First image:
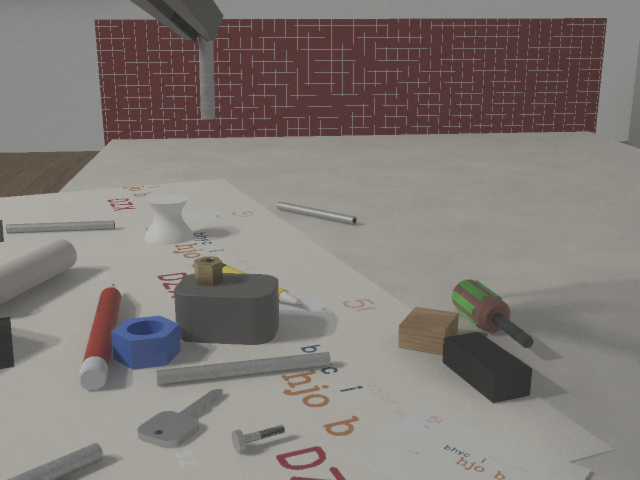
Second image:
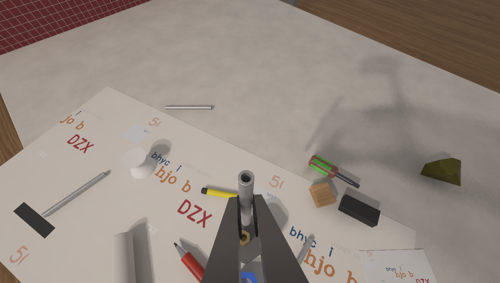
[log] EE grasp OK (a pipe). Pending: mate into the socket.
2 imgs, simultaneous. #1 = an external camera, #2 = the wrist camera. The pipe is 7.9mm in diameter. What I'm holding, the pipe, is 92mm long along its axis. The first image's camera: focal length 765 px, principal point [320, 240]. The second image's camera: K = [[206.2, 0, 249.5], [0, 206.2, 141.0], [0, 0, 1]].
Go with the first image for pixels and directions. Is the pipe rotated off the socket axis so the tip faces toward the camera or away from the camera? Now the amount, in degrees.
away, 1.5°

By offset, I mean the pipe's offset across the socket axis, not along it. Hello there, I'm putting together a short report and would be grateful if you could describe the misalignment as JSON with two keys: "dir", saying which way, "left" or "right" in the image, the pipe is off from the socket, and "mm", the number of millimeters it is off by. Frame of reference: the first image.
{"dir": "right", "mm": 3.7}

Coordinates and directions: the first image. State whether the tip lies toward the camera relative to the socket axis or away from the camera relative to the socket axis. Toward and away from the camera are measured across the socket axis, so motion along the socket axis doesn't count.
toward

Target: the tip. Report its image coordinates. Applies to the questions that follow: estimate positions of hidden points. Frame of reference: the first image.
[208, 118]

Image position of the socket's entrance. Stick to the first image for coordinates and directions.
[208, 260]

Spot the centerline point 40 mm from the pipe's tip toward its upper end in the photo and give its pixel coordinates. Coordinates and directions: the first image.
[206, 45]

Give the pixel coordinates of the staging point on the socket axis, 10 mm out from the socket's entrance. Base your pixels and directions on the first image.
[207, 244]

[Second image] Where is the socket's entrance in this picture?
[243, 237]

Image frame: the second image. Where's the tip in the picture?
[245, 220]

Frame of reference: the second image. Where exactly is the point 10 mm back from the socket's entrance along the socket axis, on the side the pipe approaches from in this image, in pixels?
[243, 235]

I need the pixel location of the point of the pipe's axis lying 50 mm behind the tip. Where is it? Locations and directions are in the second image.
[245, 203]

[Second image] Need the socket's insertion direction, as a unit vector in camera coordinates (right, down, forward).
[0.01, 0.55, 0.83]

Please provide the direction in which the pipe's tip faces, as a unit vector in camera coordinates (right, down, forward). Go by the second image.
[-0.02, 0.55, 0.84]

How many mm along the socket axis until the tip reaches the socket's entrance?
84.8 mm

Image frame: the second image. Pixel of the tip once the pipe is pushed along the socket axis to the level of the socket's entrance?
[247, 237]

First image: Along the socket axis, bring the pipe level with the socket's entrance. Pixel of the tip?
[214, 261]

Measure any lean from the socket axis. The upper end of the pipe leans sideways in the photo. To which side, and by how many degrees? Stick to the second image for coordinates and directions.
Right, 1.7°

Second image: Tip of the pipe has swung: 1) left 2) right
1
